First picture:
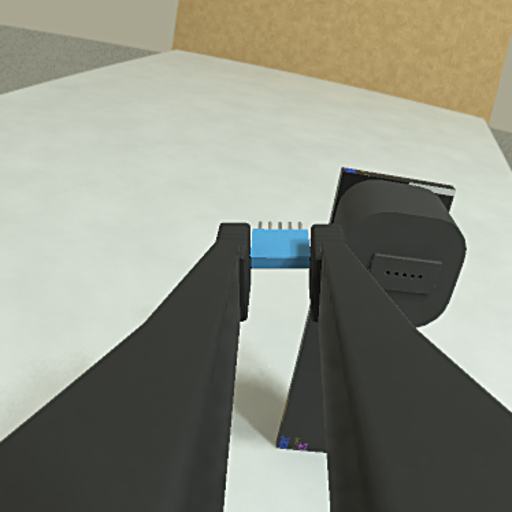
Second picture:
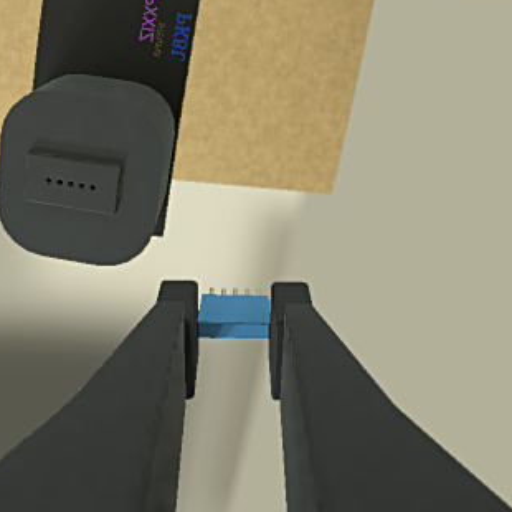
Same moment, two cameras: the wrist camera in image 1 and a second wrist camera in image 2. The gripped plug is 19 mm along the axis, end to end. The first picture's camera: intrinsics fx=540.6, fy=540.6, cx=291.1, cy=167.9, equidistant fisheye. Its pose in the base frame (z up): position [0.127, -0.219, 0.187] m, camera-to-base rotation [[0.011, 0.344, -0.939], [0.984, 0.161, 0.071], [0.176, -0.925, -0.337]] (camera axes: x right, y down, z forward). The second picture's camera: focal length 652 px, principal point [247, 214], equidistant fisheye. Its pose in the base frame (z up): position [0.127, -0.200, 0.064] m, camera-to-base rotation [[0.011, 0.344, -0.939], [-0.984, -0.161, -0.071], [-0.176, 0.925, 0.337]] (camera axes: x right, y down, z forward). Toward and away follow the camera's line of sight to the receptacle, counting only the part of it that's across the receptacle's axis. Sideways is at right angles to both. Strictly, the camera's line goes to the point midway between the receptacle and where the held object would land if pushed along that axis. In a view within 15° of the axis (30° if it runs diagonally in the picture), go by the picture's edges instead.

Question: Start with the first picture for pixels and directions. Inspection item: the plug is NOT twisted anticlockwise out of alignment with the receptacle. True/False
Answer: False

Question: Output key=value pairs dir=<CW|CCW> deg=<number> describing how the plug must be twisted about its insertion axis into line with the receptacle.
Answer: dir=CW deg=8.8

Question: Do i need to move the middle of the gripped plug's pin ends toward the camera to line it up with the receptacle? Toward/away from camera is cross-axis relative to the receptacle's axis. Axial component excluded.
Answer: no

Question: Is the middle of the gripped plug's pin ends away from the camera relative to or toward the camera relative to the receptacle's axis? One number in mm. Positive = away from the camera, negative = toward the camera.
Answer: -29.1

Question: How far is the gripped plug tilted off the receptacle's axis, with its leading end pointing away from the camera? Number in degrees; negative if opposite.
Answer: -2.8

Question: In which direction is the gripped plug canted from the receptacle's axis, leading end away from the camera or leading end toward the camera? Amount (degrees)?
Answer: toward, 2.8°

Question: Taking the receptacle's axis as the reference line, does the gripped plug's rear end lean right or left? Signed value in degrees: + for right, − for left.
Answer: 0.1
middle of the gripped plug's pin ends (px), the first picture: [280, 223]
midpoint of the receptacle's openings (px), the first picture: [404, 275]
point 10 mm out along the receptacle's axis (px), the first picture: [411, 293]
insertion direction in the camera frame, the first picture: [-0.01, -0.34, 0.94]
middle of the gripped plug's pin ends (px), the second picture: [235, 290]
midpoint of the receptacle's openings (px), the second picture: [70, 184]
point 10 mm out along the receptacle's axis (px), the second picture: [59, 198]
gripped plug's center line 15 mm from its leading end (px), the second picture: [234, 321]
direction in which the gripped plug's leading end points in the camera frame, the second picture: [0.00, -0.30, 0.95]
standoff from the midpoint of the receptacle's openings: 8.1 mm
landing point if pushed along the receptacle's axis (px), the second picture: [235, 273]
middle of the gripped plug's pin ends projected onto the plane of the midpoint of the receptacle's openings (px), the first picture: [280, 210]
